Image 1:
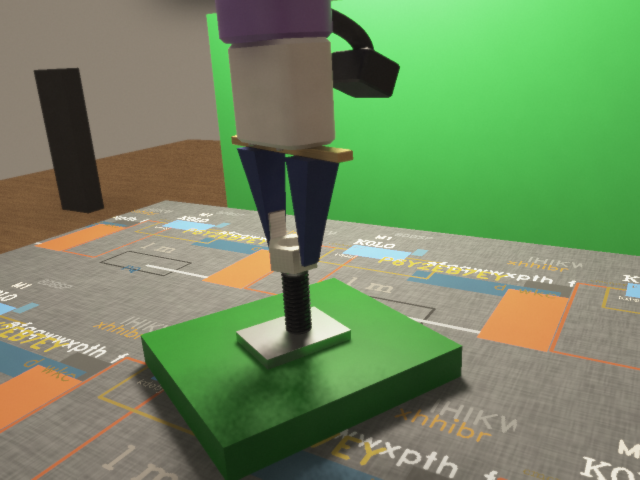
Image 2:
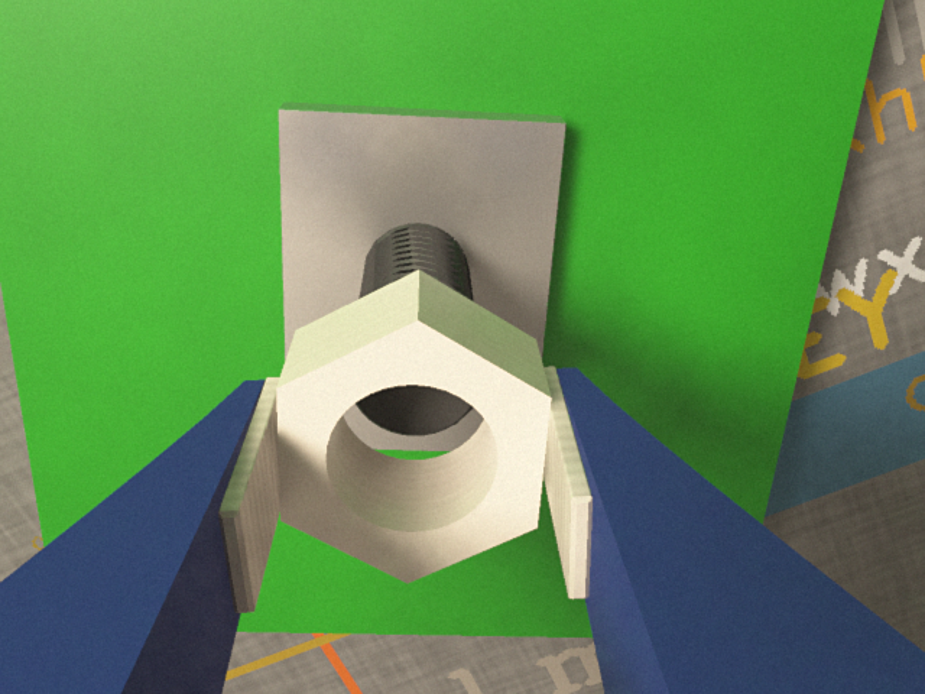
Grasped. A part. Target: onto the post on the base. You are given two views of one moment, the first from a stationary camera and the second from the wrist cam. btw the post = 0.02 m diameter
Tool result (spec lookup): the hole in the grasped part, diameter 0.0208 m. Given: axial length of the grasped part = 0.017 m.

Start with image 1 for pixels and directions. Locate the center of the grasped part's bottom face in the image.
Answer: [294, 264]
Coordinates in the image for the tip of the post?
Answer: [294, 271]
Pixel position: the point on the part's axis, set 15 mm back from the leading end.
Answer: [292, 244]
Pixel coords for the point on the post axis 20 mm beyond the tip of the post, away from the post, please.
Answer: [292, 244]
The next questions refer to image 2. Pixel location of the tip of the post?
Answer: [414, 379]
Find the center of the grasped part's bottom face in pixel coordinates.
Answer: [414, 395]
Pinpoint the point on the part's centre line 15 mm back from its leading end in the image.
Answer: [412, 452]
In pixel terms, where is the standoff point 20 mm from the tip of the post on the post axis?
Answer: [413, 452]
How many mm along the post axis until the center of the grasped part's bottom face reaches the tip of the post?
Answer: 4.8 mm
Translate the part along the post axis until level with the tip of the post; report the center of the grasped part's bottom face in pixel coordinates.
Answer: [414, 379]
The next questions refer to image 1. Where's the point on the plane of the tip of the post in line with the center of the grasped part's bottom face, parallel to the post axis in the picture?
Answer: [294, 271]
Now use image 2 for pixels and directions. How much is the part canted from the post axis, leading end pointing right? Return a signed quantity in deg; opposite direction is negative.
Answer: 0.3
